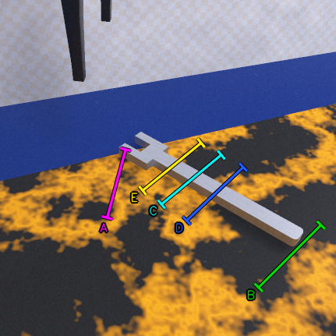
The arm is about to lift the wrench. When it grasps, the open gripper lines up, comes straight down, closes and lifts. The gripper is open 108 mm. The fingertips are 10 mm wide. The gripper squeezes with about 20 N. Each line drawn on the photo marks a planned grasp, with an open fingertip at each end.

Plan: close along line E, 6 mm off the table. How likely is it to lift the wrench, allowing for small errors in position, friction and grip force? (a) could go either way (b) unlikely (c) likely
c
